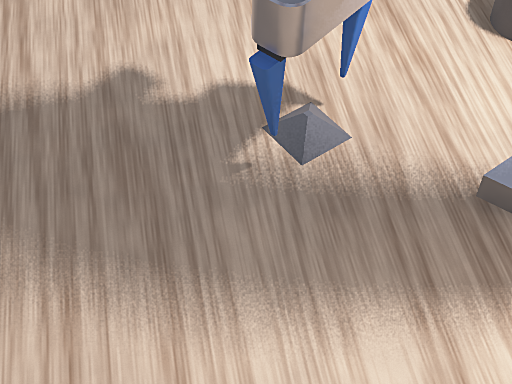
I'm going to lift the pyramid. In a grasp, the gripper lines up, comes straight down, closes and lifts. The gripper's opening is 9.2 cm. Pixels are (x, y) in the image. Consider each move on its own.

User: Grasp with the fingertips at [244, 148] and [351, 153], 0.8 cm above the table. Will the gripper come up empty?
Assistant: Yes

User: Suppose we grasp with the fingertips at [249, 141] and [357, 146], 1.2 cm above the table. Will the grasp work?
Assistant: No
